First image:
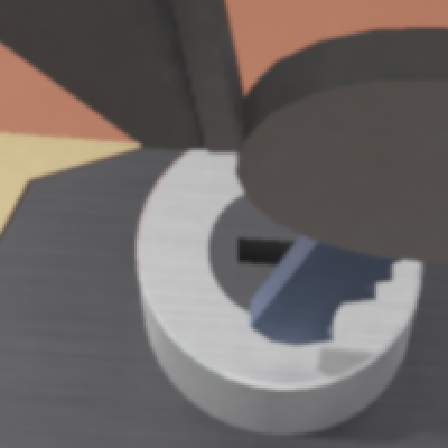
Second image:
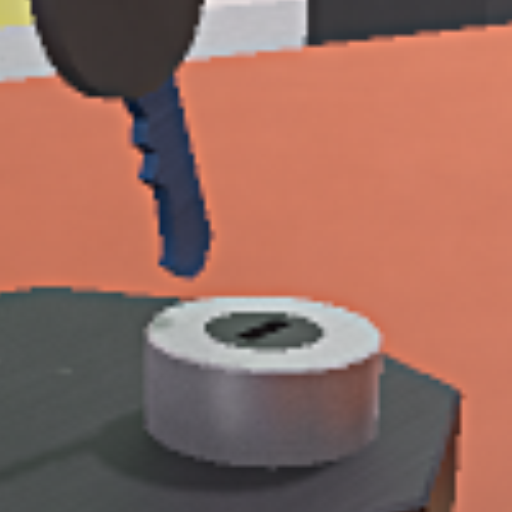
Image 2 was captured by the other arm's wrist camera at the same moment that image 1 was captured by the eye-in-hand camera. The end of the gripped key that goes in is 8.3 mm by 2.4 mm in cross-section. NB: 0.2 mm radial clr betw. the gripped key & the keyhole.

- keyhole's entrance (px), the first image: (281, 253)
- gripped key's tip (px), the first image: (284, 332)
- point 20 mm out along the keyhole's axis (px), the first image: (286, 136)
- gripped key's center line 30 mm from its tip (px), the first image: (396, 205)
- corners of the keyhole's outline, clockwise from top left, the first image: (237, 237), (325, 243), (325, 268), (236, 263)
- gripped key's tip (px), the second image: (190, 273)
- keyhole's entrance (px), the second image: (264, 330)
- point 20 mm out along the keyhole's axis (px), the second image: (270, 167)
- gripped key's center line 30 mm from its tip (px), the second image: (135, 42)
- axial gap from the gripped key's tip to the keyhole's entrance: 0.0051 m
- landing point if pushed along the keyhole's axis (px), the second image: (189, 313)
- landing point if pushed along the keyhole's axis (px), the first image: (283, 355)
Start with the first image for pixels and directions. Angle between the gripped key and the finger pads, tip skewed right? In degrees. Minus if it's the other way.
-22
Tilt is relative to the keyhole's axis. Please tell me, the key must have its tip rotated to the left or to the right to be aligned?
To the right.
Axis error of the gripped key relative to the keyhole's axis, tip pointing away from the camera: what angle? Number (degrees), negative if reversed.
+6
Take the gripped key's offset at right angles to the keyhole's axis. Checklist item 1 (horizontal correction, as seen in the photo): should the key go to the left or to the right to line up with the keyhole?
Left
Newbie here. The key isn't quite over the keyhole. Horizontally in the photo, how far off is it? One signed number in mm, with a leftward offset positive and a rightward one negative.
-0.7 mm
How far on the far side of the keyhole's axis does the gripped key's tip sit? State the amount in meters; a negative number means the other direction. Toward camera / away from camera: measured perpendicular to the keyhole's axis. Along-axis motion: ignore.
-0.0106
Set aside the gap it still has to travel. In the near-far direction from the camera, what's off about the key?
It's too near the camera.
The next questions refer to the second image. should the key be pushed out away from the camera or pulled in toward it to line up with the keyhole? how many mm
pulled in toward the camera, 5.6 mm
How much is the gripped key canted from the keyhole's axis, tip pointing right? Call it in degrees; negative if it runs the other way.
+13
